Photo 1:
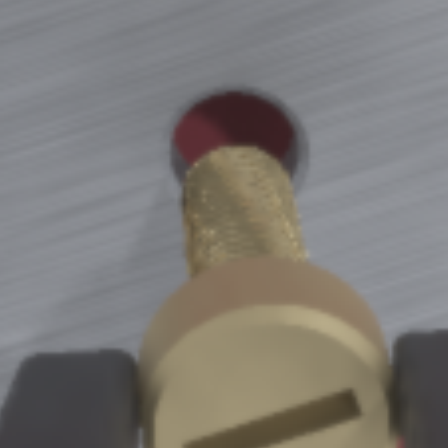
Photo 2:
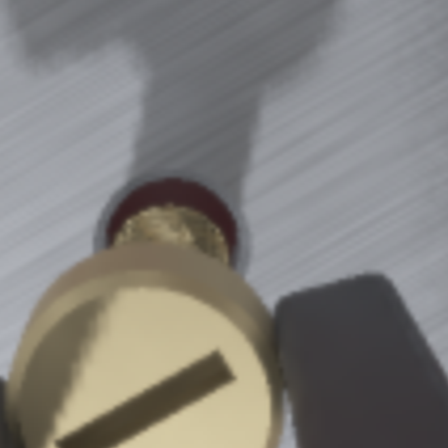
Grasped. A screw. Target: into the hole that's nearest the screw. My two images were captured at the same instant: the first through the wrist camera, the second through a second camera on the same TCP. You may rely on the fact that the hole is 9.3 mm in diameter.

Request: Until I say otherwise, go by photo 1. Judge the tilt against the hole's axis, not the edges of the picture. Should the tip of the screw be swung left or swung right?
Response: It should be swung right.

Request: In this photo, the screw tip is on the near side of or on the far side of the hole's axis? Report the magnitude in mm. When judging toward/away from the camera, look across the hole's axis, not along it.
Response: 0.4 mm to the far side
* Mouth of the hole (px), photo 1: (234, 156)
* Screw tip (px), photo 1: (236, 196)
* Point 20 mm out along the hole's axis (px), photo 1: (239, 271)
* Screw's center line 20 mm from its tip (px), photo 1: (255, 318)
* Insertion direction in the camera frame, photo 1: [-0.05, -0.43, 0.90]
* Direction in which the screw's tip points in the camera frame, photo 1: [-0.09, -0.42, 0.90]
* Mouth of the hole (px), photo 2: (172, 247)
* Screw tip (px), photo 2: (171, 262)
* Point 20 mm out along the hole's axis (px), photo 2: (172, 316)
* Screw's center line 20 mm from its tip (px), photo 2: (157, 339)
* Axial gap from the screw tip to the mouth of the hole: 6.5 mm
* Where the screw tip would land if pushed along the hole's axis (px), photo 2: (170, 241)
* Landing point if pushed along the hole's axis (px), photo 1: (234, 161)
